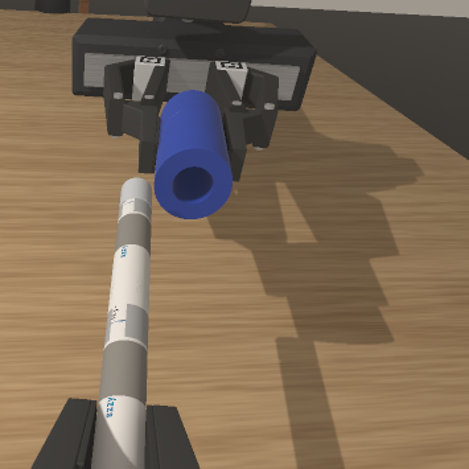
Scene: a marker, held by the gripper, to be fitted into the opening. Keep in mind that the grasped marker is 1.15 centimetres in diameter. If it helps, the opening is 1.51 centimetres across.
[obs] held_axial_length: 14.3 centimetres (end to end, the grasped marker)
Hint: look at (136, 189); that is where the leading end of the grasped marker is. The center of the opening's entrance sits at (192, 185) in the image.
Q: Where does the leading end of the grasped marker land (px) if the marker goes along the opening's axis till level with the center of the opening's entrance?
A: (137, 184)
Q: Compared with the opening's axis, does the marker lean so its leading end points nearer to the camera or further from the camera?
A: Nearer
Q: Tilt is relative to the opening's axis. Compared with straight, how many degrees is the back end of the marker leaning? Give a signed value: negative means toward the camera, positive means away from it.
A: +6°
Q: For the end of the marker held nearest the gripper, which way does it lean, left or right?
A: right
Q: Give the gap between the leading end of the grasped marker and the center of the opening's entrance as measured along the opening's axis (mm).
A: 4 mm
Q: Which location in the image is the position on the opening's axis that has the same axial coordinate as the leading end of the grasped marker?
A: (192, 190)
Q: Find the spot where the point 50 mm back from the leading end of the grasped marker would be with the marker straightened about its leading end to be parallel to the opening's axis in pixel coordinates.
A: (125, 267)
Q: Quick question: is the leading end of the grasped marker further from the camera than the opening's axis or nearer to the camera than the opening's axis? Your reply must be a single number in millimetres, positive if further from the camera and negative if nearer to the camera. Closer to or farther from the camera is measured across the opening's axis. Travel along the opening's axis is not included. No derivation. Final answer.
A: 0
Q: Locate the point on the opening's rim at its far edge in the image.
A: (191, 203)
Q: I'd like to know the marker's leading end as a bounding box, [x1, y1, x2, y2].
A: [124, 178, 149, 200]
